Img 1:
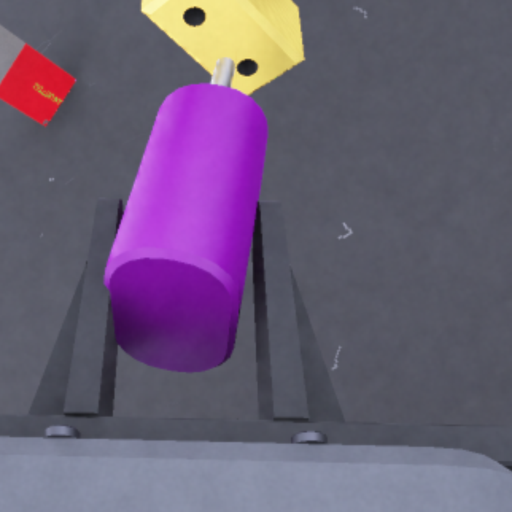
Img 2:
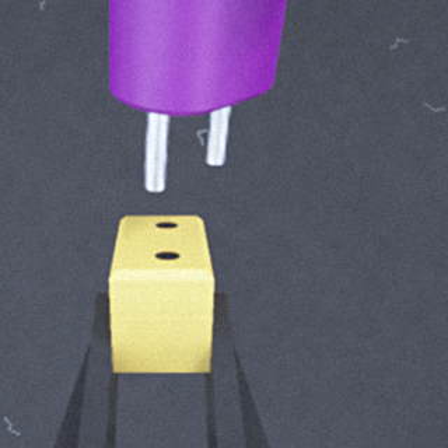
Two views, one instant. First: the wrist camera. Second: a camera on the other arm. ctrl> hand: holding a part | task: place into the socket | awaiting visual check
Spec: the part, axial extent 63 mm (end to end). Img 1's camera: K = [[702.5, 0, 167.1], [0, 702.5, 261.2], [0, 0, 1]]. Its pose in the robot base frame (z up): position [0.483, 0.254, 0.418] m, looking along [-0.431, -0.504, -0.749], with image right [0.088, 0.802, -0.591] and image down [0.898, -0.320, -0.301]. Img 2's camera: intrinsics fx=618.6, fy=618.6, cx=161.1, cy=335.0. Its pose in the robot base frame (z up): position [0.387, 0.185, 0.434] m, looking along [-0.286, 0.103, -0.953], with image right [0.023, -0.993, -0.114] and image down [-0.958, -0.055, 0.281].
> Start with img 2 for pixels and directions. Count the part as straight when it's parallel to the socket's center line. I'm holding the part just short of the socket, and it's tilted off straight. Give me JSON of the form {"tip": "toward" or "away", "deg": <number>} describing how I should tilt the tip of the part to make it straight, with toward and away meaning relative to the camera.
{"tip": "toward", "deg": 11}
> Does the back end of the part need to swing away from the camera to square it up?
Yes
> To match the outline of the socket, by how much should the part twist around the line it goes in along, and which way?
Anticlockwise, 42°.
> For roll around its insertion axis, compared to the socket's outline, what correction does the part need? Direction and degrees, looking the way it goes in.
Counterclockwise 42°
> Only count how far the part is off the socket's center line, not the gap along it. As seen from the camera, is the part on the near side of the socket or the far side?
far
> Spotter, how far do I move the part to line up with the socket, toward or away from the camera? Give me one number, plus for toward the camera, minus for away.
+5 mm
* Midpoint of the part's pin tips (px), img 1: (223, 100)
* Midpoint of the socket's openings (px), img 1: (221, 43)
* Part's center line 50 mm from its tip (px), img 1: (183, 263)
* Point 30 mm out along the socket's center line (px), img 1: (223, 136)
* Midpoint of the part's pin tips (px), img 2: (185, 175)
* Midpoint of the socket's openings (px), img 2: (167, 239)
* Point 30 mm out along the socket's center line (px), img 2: (167, 86)
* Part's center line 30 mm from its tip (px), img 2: (199, 15)
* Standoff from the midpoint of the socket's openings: 12 mm
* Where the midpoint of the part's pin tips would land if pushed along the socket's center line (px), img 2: (184, 231)
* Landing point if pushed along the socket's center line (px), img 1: (222, 65)
